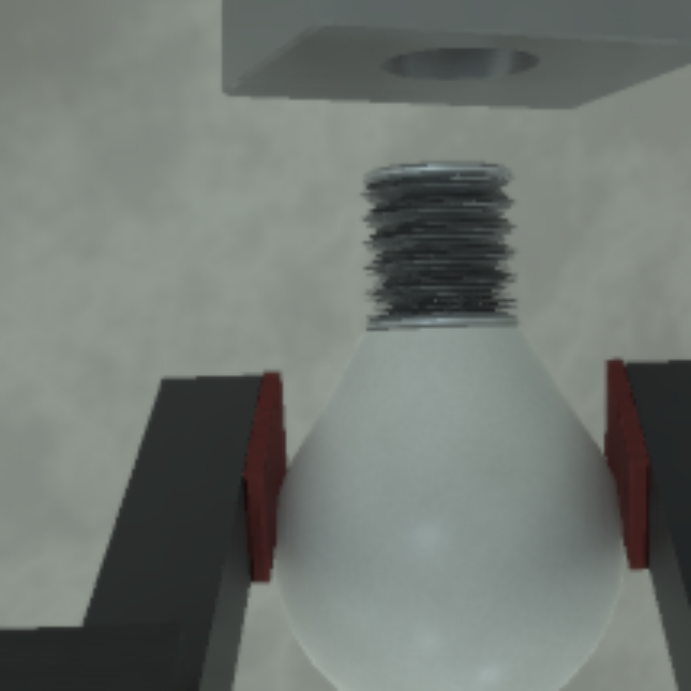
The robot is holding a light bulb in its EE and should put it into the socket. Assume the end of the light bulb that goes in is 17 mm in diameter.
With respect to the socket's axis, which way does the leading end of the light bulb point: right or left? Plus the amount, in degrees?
0°

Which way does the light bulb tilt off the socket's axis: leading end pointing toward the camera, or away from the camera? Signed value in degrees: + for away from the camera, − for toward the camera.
0
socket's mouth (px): (460, 64)
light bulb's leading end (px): (437, 172)
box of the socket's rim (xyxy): [380, 47, 539, 79]
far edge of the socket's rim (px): (460, 79)
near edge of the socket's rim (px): (460, 47)
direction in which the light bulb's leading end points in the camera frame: [-0.03, -0.98, 0.19]
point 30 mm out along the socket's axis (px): (470, 342)
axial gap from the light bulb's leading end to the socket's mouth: 11.7 mm
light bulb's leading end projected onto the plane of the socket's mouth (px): (434, 66)
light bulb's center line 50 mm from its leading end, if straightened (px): (452, 656)
